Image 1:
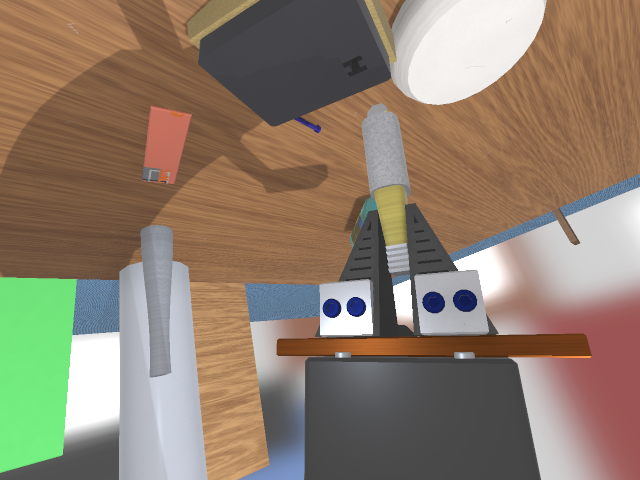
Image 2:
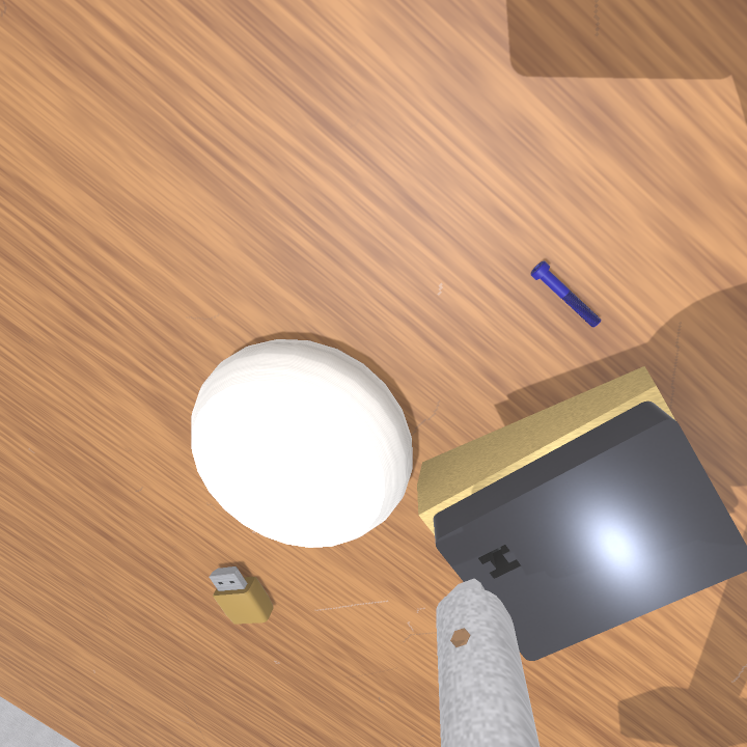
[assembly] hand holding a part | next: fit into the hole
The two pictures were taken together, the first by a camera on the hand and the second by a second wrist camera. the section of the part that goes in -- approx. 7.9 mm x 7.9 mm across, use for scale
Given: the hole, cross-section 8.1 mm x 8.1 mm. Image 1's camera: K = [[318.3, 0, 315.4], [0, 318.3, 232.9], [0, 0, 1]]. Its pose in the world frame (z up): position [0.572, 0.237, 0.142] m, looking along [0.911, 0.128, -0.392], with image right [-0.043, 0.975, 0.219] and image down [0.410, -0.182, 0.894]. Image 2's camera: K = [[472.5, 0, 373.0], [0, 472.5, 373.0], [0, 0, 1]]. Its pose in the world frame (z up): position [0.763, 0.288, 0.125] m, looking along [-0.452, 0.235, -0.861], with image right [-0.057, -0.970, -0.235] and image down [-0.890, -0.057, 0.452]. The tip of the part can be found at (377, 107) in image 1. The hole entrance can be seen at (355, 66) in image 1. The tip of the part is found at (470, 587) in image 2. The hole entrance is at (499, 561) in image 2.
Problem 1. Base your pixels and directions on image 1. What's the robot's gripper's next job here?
Turn the part 5° counterclockwise, as seen from its rear end. Move the part 7.7 mm left and 8.5 mm closer to the camera. Then guide it straight in.

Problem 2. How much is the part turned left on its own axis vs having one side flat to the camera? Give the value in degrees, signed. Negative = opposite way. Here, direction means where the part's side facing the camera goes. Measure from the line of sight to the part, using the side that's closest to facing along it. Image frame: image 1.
9

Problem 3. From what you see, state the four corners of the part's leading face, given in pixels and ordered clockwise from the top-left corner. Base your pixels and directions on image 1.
(372, 106), (381, 102), (383, 108), (374, 111)

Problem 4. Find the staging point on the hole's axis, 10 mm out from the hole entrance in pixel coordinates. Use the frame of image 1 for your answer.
(356, 86)

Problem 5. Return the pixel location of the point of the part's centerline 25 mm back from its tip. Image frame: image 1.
(385, 160)

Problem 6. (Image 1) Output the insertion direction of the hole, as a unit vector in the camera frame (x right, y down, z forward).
[-0.03, -0.95, 0.30]

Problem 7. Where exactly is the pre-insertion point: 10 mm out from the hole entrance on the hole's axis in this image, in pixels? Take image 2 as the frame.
(507, 591)

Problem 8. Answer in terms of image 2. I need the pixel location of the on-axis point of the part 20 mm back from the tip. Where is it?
(480, 669)

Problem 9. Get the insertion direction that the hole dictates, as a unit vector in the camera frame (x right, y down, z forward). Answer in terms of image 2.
[0.06, -0.34, 0.94]

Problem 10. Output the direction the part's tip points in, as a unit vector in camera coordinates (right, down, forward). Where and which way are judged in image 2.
[0.09, -0.35, 0.93]

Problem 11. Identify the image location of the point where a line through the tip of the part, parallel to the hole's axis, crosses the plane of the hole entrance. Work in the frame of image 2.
(462, 542)

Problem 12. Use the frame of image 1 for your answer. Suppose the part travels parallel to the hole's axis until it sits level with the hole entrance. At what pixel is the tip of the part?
(374, 78)

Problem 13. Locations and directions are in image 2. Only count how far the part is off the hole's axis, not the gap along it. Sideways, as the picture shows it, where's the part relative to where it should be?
Too far left

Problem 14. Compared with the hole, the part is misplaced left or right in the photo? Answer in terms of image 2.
Left

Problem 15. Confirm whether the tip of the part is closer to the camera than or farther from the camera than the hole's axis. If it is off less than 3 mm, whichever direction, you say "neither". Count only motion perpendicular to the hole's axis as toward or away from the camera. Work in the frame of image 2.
closer

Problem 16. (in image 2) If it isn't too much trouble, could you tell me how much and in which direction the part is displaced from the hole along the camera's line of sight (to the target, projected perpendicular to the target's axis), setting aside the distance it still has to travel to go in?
8.0 mm toward the camera
